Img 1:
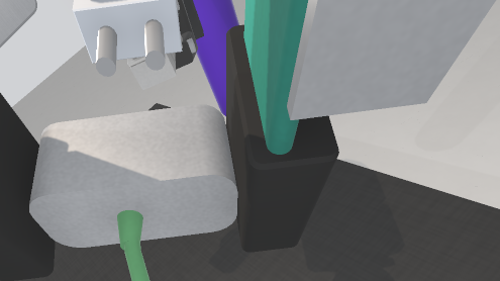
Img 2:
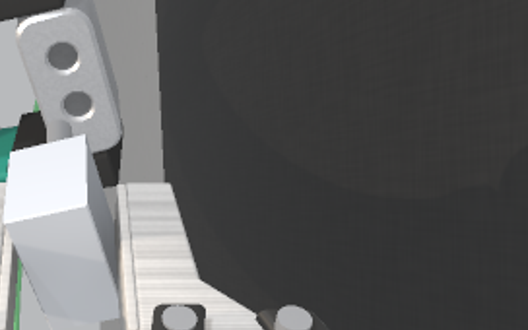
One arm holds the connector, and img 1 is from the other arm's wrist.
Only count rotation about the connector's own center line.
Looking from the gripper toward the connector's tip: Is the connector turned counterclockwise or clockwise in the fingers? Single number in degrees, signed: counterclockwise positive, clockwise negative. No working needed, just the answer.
16.2
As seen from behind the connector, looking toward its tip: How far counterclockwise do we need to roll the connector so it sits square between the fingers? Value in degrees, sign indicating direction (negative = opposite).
-16.2
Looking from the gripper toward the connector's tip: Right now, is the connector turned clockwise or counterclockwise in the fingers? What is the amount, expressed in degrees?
counterclockwise, 16.2 deg
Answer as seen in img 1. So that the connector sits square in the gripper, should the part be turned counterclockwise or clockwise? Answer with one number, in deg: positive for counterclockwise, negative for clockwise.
16.2
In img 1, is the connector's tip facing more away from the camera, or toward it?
toward
